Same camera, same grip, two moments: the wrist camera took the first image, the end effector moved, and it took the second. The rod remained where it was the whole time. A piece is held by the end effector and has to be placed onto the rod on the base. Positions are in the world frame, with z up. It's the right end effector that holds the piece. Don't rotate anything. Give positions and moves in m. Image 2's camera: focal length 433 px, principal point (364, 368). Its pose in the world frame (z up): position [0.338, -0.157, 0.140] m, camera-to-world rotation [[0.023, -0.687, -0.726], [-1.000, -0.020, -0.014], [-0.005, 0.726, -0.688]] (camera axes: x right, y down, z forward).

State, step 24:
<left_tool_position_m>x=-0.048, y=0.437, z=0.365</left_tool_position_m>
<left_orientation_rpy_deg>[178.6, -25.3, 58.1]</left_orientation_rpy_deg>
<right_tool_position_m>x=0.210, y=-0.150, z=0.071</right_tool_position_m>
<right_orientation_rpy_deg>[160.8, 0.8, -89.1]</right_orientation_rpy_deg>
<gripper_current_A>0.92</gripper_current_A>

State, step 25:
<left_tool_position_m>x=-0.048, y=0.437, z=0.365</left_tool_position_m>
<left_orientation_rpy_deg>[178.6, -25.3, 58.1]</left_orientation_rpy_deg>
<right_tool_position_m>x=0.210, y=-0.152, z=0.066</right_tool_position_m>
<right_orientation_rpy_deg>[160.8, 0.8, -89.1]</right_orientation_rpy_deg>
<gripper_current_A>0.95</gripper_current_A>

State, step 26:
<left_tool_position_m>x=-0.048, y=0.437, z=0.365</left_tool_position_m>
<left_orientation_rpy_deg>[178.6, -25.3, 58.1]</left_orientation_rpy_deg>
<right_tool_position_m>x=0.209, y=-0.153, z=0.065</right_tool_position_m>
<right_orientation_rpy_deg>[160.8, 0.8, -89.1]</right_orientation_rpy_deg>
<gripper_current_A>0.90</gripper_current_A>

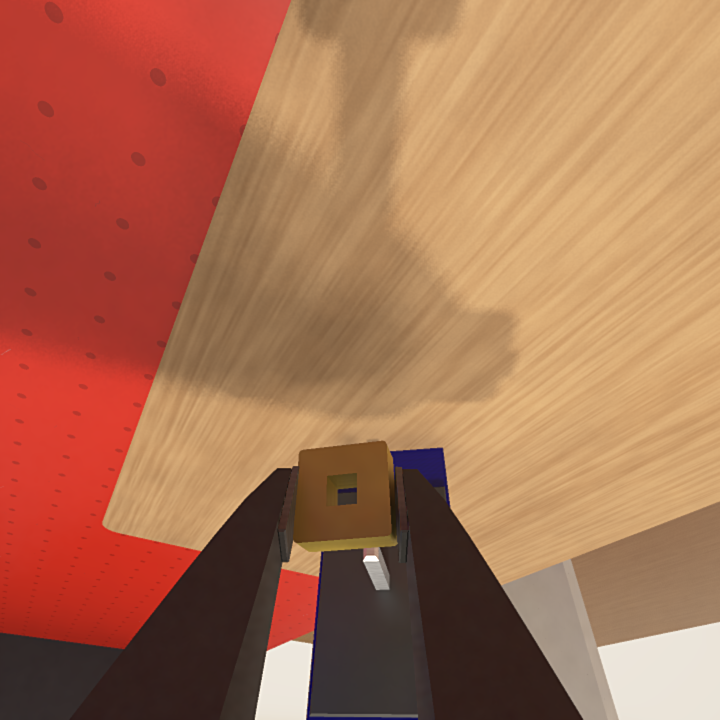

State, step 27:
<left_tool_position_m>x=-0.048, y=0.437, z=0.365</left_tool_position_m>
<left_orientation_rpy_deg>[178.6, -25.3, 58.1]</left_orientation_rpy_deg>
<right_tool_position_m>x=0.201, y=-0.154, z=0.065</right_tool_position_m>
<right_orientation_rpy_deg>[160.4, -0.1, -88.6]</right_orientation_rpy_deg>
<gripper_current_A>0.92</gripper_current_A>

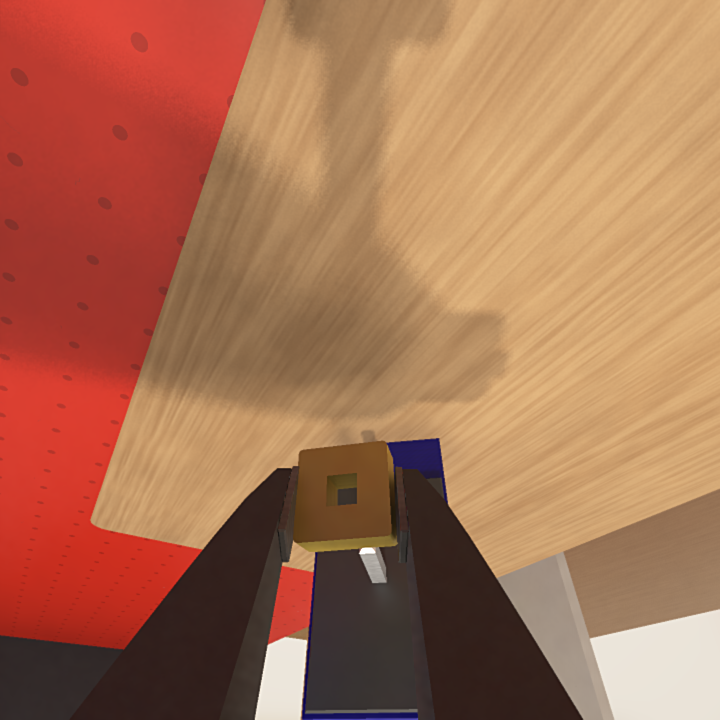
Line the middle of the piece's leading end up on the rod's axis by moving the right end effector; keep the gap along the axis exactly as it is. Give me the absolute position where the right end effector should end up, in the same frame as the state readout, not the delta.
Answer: x=0.201, y=-0.154, z=0.065
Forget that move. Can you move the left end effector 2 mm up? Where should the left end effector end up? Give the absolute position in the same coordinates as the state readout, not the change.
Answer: x=-0.048, y=0.437, z=0.367
